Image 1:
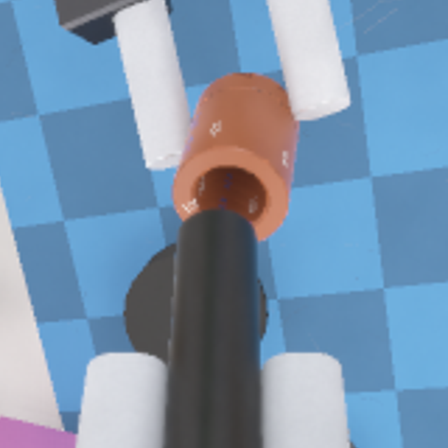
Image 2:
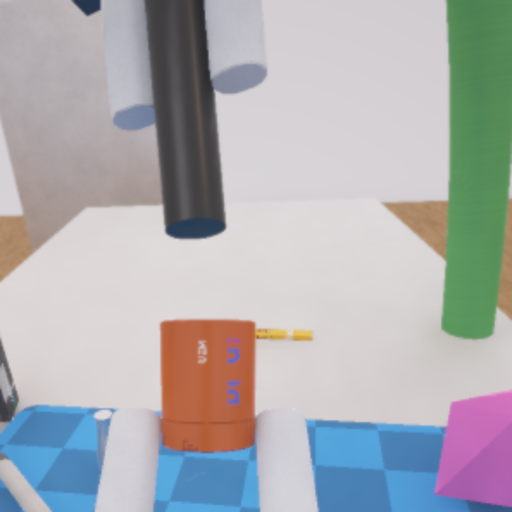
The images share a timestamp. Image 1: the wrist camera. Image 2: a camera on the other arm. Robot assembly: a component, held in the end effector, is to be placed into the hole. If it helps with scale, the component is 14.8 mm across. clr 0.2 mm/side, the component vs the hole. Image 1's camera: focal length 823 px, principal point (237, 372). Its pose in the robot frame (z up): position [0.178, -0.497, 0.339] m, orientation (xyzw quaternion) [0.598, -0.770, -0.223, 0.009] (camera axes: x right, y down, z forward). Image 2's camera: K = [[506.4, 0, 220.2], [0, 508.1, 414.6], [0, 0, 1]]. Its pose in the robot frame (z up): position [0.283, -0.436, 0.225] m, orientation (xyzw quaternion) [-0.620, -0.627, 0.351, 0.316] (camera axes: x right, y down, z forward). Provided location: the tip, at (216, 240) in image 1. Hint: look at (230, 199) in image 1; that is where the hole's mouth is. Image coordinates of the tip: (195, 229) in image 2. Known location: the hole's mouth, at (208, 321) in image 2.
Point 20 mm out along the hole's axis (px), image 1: (216, 260)
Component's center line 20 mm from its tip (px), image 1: (215, 319)
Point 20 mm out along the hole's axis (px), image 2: (207, 239)
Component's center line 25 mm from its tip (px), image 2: (186, 123)
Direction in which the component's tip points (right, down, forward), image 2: [0.09, 1.00, 0.02]
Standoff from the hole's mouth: 21 mm
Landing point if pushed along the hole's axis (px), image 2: (196, 320)
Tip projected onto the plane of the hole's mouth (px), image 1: (231, 175)

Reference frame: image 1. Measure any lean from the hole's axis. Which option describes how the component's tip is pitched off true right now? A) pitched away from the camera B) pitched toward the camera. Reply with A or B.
B

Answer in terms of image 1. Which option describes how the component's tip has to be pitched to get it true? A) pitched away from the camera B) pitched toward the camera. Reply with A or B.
A

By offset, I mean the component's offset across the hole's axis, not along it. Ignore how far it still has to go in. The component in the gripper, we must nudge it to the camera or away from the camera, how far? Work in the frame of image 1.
Away from the camera, 6 mm.

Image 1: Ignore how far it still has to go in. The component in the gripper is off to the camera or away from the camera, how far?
To the camera, 6 mm.

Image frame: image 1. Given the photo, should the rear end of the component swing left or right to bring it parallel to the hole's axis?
Left

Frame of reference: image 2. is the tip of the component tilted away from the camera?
no

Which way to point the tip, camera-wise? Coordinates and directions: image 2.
Away from the camera.
